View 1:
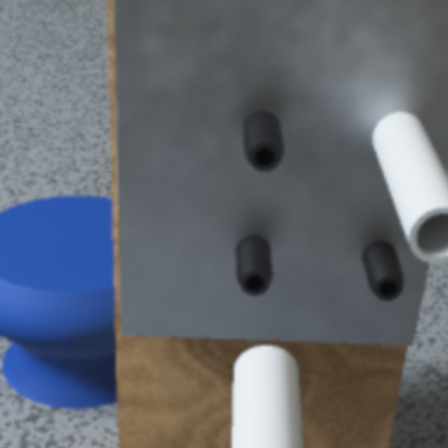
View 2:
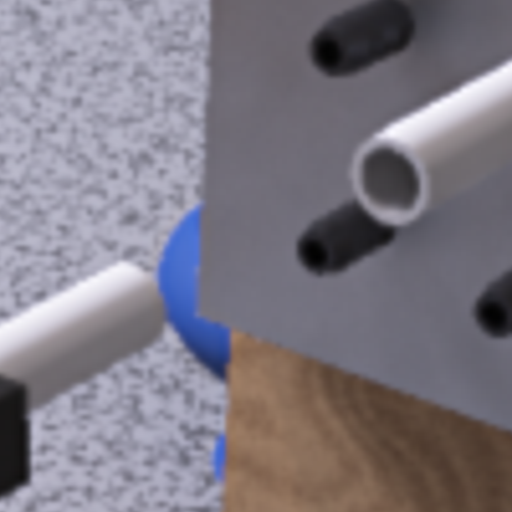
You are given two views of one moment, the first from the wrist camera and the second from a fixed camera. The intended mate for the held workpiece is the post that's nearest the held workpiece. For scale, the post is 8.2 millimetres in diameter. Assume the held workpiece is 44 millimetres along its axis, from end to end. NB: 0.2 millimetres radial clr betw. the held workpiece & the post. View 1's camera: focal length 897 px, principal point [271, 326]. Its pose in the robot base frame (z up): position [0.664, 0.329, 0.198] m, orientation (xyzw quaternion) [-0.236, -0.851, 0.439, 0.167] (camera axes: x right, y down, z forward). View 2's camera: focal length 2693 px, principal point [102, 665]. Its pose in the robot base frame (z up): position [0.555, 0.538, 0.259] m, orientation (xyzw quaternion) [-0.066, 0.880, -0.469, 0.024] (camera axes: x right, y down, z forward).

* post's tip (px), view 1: [255, 283]
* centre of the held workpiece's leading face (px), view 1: [266, 370]
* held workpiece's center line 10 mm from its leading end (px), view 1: [267, 408]
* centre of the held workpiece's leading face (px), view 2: [134, 304]
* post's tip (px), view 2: [315, 253]
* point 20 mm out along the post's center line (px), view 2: [230, 302]
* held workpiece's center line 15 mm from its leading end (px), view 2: [57, 346]
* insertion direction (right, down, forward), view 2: [0.62, -0.43, 0.66]
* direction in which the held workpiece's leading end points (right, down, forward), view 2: [0.65, -0.43, 0.63]
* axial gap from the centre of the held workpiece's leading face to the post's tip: 41 mm
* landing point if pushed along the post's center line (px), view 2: [319, 202]
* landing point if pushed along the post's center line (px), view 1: [257, 252]

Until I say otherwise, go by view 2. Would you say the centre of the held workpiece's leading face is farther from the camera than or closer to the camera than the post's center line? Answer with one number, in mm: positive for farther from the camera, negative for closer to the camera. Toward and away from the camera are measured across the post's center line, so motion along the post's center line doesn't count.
-5

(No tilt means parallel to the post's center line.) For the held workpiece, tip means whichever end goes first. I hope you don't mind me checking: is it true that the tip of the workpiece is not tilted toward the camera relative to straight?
No
